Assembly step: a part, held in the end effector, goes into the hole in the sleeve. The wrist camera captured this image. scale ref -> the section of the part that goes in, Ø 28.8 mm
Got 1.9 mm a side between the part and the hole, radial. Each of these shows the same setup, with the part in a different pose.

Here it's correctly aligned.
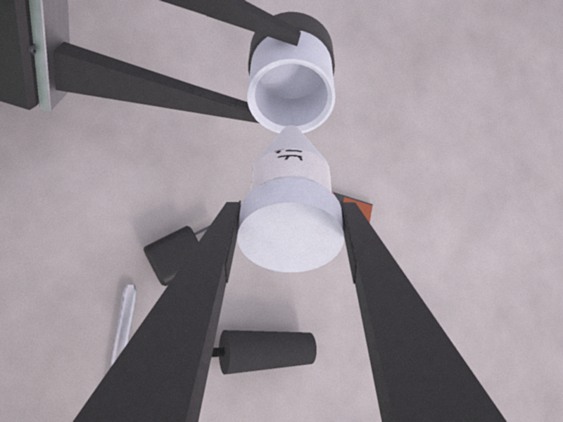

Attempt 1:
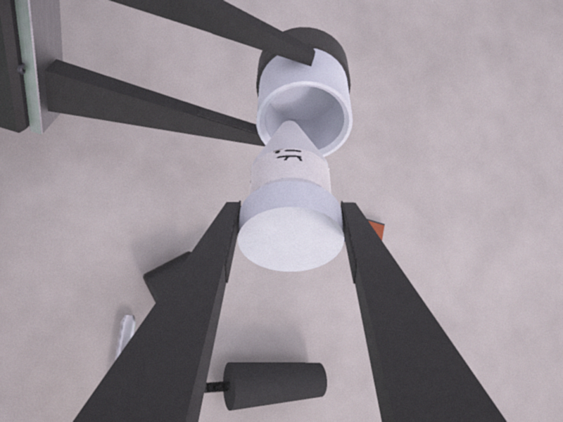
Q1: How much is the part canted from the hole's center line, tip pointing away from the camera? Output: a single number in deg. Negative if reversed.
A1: -3
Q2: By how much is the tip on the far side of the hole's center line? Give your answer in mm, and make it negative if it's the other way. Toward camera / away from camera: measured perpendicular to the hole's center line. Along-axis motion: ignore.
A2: 0.7
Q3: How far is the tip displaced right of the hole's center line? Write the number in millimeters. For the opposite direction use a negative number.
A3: -6.0
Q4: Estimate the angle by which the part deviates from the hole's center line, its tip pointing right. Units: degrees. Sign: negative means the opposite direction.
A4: -1

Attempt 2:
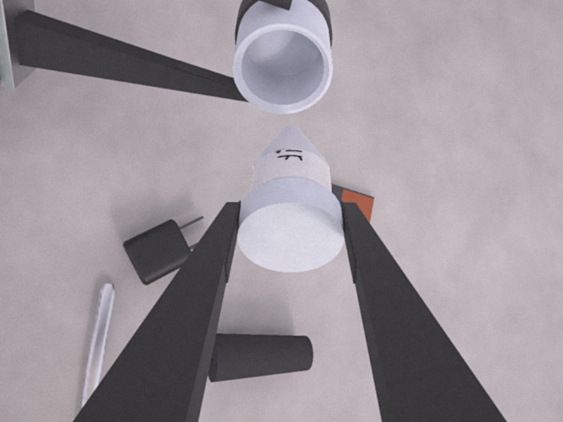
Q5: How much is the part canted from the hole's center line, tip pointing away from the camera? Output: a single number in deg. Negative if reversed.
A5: 0
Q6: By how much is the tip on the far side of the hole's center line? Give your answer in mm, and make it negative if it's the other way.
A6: 21.9
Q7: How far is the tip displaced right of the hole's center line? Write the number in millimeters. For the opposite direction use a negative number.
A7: 3.7
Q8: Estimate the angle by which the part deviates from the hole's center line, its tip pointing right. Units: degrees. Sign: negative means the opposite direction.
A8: 0

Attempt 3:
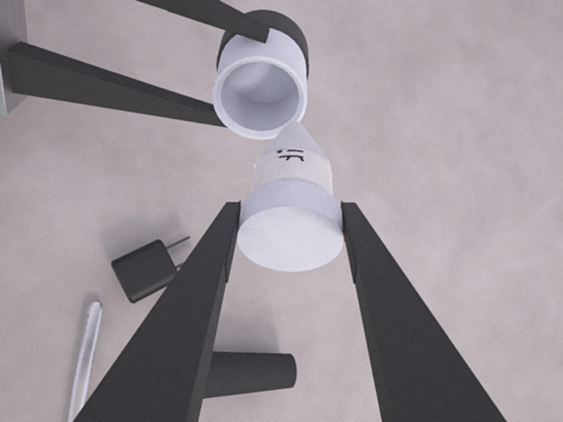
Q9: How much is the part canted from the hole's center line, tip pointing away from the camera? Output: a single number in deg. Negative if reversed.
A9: -5
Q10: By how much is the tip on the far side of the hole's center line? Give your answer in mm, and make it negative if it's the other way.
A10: 5.6
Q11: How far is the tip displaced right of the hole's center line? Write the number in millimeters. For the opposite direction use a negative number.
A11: 14.3
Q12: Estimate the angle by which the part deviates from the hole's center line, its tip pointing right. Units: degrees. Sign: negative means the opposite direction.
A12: 1

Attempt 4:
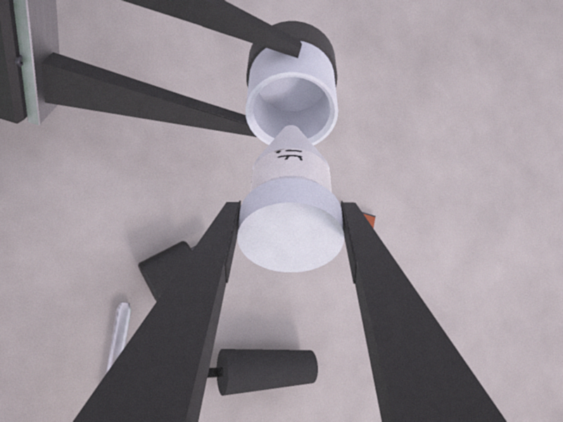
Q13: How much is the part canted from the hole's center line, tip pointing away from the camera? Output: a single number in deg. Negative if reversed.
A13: 0
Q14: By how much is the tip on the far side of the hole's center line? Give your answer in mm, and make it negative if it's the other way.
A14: 1.8
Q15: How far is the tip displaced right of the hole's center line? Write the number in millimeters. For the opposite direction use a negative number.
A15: -0.2
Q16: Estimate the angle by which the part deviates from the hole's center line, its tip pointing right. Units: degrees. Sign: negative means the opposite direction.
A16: 0

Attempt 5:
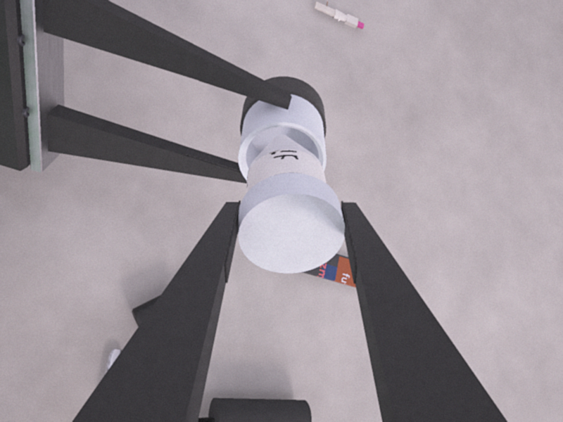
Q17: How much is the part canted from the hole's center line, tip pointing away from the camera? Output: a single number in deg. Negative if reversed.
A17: 0
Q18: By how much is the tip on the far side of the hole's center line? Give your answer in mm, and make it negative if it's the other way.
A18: -13.6
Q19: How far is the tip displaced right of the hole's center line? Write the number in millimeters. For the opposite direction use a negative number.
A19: -0.7
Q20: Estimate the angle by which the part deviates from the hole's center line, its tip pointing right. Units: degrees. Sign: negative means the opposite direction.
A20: -4

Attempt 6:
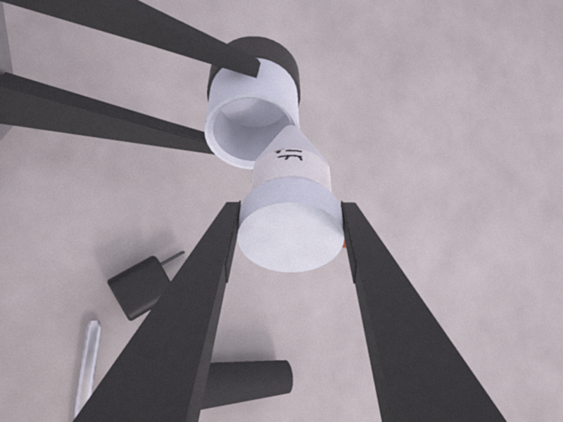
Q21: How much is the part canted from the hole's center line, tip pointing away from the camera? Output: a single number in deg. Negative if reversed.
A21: 2
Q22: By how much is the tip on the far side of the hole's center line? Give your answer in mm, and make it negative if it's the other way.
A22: -1.7
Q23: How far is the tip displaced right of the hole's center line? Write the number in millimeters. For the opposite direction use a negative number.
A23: 15.9
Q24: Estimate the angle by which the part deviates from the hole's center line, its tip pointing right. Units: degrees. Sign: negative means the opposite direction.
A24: 2

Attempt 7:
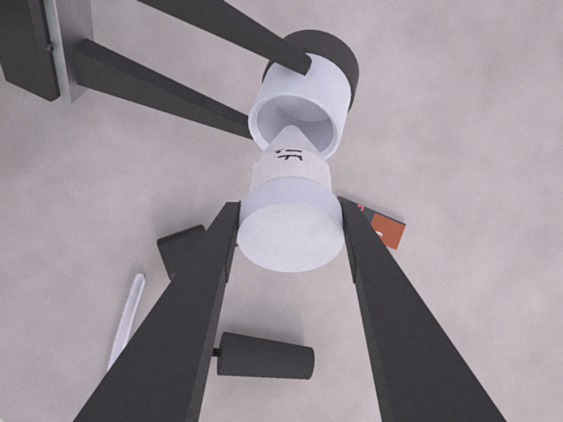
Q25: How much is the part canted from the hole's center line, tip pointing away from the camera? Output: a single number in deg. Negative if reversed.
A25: 9
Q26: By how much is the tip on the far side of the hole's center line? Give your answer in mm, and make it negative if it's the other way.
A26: -0.4
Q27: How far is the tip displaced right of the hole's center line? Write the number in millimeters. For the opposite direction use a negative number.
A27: -0.9
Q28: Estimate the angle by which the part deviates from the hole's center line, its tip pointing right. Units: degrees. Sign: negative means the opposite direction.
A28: -11
